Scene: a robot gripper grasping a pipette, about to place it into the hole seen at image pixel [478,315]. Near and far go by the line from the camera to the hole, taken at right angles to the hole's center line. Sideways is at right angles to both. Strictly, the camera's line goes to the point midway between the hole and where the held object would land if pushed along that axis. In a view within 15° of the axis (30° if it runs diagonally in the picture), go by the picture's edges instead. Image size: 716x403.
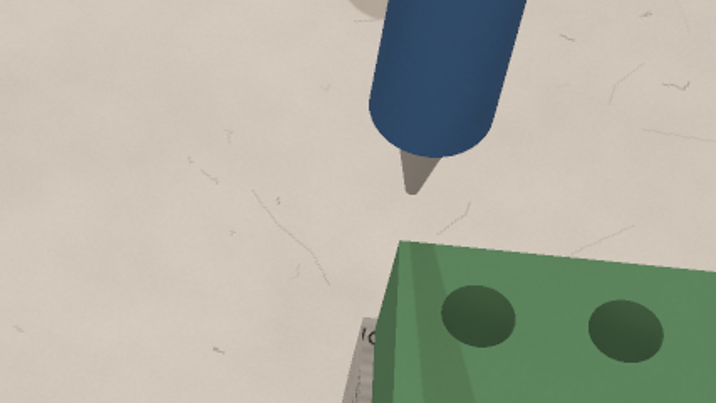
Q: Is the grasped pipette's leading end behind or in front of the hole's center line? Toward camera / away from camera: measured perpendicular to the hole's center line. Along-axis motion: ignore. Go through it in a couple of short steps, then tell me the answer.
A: Tip at [412, 189], hole at [478, 315]
Gap along the axis ≈ 0.2 mm
Pushed straight in, it lands at [411, 190]
Its miss has a component of 102.6 px away from the viewer
Scale that way ≈ 5.4 px/mm
Offset = 102.6 / 5.4 = 19.0 mm
=> behind
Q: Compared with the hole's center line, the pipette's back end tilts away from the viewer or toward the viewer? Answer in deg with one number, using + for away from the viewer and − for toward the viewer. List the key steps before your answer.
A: If it were straight, the pipette would be seen about 37° from end-on
It's seen about 35° from end-on
Its back end leans 37 - 35 = 2° toward the viewer, so its tip points away from the viewer
=> -2
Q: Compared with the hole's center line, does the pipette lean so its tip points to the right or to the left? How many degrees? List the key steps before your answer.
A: Tip at [412, 189]
30 mm back along its center line: [440, 69]
If it were straight, that would be at [446, 67]
The difference has a component of 4.7 px to the left
At about 7.12 px/mm, that's 4.7 / 7.12 = 0.7 mm
Its back end leans asin(0.7 / 30) = 1° that way, so its tip points to the right
=> 1° right
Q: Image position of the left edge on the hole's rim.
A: [442, 305]
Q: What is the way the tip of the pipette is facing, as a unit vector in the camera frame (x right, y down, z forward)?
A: [0.06, 0.49, 0.87]
